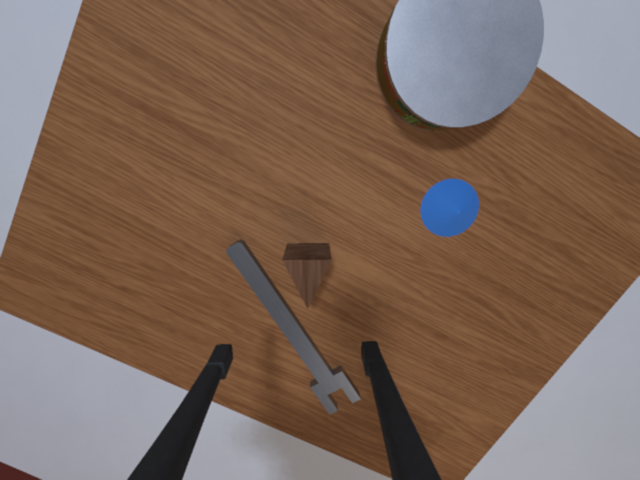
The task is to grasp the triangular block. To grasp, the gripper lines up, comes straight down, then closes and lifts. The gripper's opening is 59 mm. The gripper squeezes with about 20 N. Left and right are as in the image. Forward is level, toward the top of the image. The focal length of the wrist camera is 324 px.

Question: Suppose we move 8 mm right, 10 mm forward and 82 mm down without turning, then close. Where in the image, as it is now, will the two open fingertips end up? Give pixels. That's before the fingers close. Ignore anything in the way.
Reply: (272, 268) and (356, 267)

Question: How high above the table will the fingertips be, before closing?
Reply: 18 mm

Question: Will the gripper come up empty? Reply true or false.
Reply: false
